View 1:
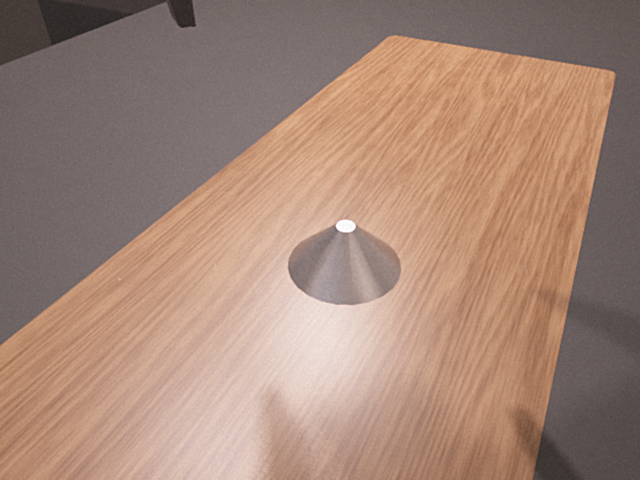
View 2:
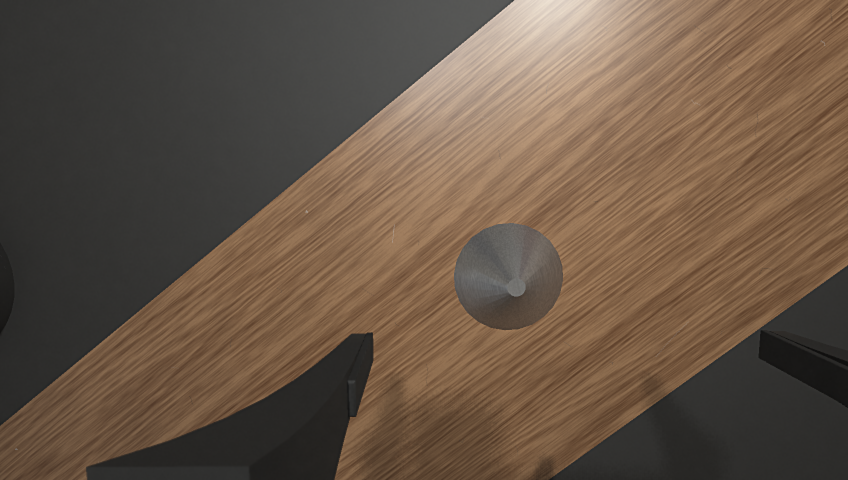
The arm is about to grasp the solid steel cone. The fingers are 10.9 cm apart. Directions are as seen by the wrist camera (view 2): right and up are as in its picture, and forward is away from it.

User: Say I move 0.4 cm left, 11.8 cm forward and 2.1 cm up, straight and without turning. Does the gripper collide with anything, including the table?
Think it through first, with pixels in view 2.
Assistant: Path of the gripper's tip: (565, 344) to (492, 256)
Height above the table: 12.5 cm to 0.6 cm
Nothing is in the way.
Answer: No.

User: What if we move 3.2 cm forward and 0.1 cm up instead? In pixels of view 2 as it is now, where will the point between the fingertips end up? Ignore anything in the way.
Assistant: (540, 323)

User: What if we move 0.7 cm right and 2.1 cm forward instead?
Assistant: (569, 331)
